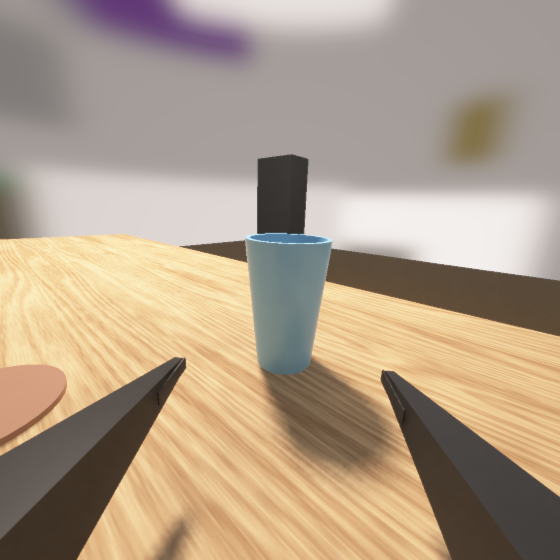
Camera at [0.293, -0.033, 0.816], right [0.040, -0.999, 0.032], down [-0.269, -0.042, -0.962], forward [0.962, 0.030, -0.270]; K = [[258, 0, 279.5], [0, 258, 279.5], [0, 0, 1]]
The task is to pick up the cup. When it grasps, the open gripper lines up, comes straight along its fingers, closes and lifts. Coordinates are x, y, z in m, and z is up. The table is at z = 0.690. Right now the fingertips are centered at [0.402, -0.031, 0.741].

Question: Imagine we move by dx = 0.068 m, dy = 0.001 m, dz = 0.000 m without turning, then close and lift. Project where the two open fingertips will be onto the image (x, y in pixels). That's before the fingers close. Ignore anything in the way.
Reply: [220, 310] and [348, 317]

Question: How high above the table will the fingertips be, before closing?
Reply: 0.050 m

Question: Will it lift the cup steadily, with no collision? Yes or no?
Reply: No
